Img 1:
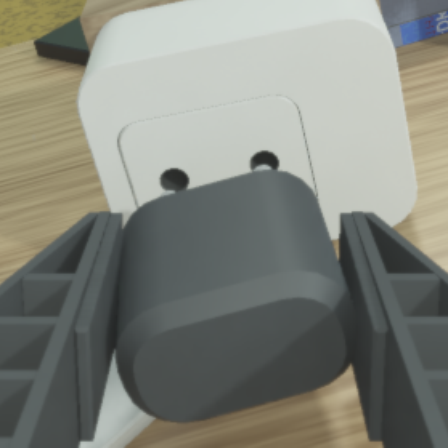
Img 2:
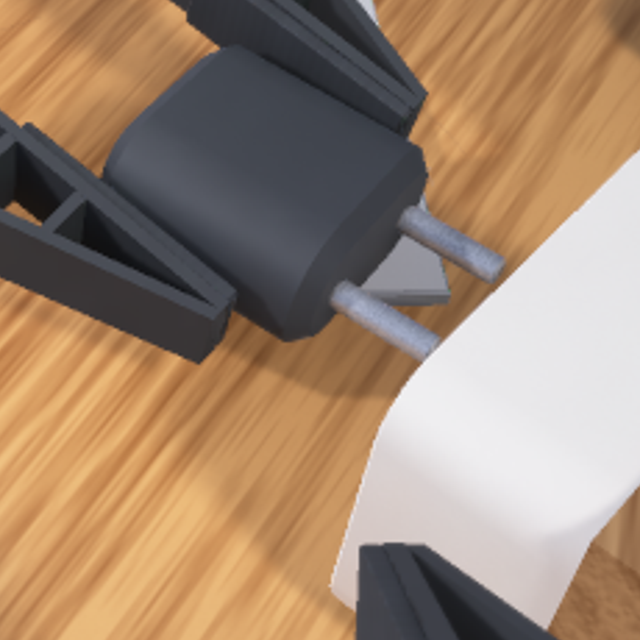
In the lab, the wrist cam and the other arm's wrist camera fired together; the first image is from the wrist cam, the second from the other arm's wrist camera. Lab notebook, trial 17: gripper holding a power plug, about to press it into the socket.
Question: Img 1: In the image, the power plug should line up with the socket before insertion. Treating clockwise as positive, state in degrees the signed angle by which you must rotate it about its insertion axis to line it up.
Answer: +2.0°
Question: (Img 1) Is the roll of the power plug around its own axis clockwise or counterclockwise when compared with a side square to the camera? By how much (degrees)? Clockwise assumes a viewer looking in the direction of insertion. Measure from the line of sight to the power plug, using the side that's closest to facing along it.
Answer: Counterclockwise, 8.0°
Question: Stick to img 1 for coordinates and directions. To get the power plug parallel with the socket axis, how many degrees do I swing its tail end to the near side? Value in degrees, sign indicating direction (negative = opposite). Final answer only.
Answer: -3.3
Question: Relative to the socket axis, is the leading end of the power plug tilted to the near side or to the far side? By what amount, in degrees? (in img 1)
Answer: Far side, 3.3°
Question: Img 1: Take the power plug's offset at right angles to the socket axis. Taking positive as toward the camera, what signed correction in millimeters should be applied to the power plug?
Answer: -1.9 mm
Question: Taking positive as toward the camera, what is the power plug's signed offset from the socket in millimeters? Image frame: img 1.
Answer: +1.9 mm
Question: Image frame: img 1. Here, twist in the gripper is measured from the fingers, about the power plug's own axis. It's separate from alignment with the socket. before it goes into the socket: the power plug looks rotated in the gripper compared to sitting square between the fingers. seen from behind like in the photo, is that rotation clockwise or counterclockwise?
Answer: counterclockwise
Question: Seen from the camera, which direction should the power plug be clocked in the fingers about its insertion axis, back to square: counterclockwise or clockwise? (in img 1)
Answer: clockwise
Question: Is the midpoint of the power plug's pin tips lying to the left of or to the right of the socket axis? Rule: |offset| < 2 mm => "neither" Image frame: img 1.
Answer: neither
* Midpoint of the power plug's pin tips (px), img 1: [216, 186]
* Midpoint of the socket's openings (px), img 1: [219, 172]
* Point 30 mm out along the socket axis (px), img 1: [217, 259]
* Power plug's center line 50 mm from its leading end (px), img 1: [238, 349]
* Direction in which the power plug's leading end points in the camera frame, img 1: [-0.08, -0.36, 0.93]
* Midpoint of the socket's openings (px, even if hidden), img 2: [515, 354]
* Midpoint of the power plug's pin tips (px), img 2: [468, 311]
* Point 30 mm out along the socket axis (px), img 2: [341, 239]
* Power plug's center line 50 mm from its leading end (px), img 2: [174, 137]
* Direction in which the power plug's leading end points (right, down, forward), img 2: [0.79, 0.51, -0.35]
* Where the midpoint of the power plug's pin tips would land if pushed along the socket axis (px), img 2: [519, 345]
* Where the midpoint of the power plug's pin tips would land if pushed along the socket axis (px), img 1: [216, 164]
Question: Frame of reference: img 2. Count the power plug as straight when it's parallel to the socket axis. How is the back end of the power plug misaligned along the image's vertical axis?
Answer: Tilted down
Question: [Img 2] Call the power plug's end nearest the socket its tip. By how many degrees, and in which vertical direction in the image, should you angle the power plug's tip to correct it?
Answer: 2.7° down
